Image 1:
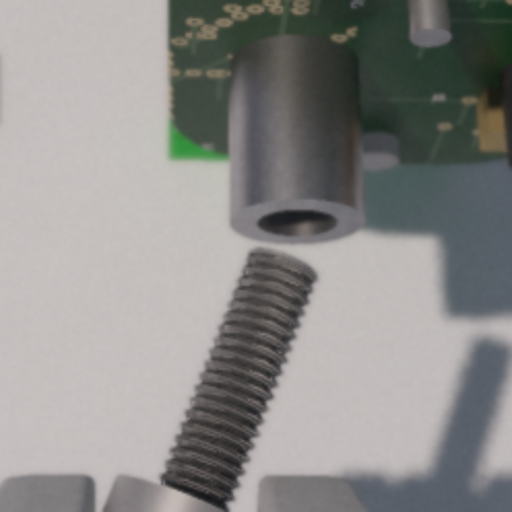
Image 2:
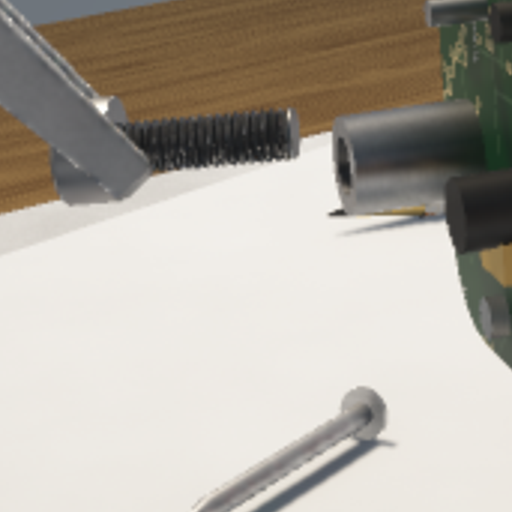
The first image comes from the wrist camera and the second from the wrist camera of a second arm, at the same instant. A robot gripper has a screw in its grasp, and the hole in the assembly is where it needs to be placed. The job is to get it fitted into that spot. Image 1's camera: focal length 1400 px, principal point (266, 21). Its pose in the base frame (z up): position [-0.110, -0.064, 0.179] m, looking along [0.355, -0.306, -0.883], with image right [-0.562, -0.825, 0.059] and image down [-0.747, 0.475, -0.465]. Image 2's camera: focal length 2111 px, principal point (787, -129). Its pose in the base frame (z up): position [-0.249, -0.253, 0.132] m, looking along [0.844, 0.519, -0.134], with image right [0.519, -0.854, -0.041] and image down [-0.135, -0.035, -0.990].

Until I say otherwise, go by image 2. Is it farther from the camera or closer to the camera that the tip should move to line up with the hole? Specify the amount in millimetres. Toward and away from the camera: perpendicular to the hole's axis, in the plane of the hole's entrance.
Closer, 0.4 mm
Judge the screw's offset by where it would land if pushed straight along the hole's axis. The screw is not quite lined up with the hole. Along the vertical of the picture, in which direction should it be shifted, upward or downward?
Downward
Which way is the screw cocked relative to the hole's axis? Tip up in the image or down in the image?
Down
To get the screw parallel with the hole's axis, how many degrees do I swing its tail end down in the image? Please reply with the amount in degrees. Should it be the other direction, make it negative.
4
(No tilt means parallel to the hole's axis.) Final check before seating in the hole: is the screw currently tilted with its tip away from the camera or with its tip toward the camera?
It is tilted with its tip 21° toward the camera.
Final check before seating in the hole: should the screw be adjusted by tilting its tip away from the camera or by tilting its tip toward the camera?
It should be adjusted by tilting its tip 21° away from the camera.
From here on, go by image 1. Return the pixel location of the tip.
(284, 263)
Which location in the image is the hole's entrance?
(297, 223)
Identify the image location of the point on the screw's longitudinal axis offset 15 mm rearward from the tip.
(211, 450)
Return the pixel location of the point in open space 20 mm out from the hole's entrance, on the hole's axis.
(302, 478)
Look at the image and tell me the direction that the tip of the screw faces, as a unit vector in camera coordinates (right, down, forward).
[0.35, -0.83, 0.43]
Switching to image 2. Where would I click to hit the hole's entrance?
(343, 166)
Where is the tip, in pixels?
(295, 133)
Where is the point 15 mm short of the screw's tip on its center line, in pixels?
(155, 145)
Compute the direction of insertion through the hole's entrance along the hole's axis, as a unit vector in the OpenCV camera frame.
[0.91, -0.09, 0.41]
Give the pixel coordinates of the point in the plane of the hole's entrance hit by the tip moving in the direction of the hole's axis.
(338, 127)
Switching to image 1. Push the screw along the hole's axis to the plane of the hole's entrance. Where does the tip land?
(283, 205)
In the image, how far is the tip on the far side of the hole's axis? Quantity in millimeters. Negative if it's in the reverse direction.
-4.2
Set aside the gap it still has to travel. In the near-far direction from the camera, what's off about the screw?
It's too near the camera.
